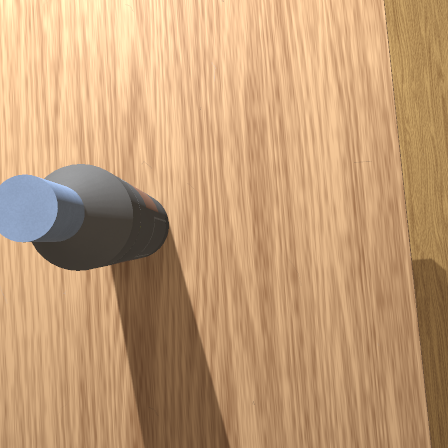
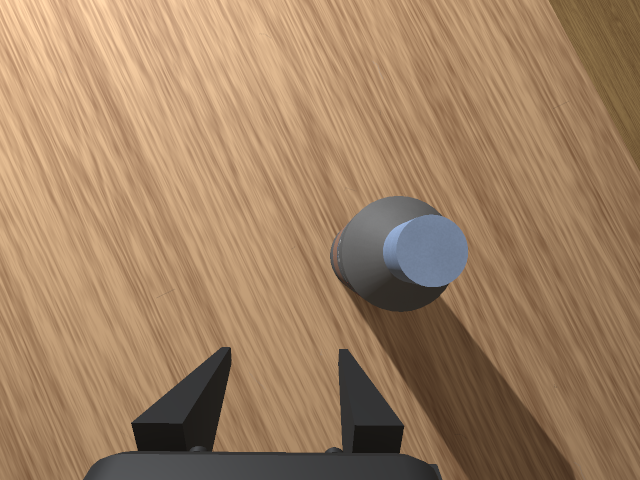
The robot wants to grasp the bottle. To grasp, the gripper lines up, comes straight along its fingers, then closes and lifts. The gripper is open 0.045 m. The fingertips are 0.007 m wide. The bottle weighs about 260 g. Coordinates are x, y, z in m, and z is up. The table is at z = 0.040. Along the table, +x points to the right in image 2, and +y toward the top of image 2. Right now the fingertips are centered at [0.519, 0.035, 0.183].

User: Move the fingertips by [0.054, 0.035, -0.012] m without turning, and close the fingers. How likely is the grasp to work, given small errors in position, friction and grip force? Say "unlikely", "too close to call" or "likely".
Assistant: too close to call

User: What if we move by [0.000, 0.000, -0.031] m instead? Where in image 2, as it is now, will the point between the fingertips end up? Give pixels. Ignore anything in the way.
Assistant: [289, 337]

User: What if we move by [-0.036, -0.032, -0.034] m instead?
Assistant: [218, 401]

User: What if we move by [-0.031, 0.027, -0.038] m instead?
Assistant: [232, 284]

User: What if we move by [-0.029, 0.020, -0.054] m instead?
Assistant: [242, 293]
